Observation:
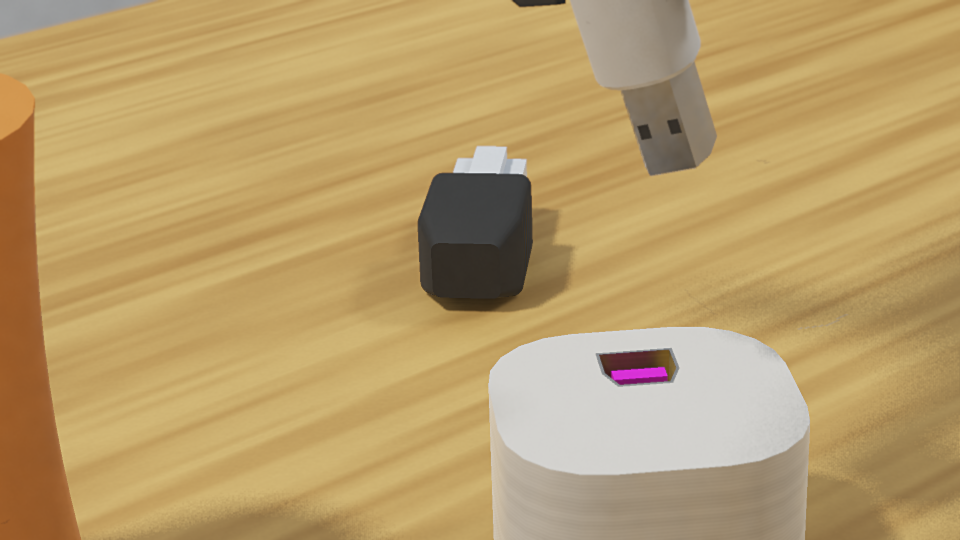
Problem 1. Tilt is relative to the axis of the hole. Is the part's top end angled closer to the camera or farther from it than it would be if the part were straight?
It's angled closer to the camera.

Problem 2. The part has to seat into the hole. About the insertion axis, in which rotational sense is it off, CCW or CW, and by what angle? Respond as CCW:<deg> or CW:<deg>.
CW:22

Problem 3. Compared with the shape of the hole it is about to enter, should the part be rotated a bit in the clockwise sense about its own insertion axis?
No

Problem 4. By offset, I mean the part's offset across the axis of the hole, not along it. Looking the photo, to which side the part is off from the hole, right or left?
Right

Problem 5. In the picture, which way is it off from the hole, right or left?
right

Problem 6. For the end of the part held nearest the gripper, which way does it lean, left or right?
left

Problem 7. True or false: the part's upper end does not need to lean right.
false

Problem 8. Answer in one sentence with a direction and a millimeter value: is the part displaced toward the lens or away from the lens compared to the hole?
It is displaced 1.5 mm away from the lens.

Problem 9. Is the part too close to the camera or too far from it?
Too far
